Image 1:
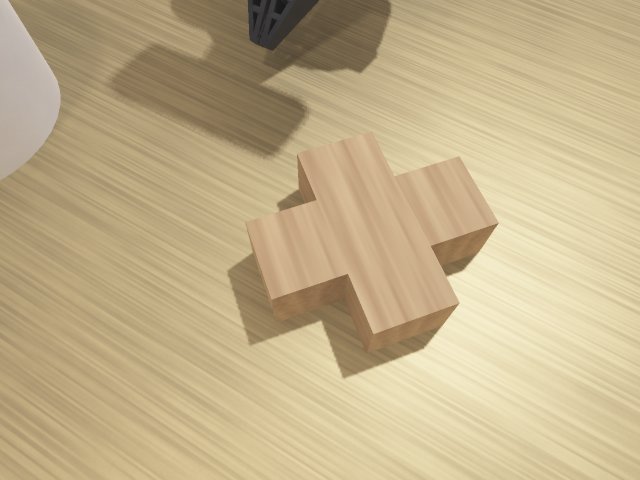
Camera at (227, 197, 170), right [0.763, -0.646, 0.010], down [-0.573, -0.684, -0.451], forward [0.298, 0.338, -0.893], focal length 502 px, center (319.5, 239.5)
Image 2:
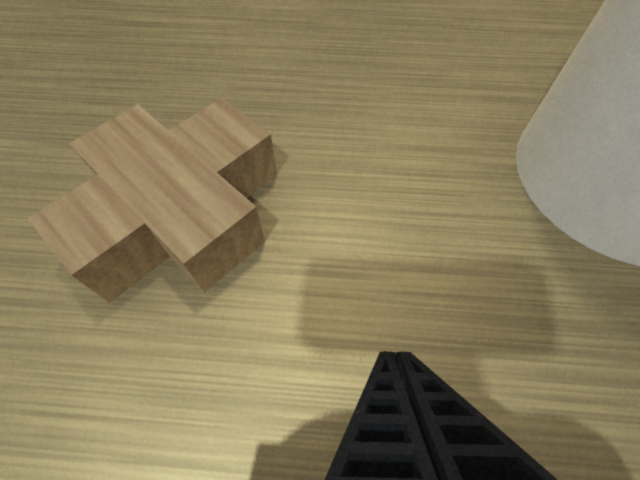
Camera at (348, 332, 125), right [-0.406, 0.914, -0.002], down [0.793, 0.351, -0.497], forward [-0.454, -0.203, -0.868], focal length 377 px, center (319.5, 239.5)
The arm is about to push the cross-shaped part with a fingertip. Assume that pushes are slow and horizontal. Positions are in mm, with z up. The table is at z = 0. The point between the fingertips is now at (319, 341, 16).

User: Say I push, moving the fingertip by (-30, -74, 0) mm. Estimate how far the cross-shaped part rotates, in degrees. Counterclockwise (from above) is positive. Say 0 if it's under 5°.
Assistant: 10

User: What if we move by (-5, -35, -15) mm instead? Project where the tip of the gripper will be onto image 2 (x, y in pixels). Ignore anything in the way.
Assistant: (292, 313)

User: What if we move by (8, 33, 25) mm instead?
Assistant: (563, 444)
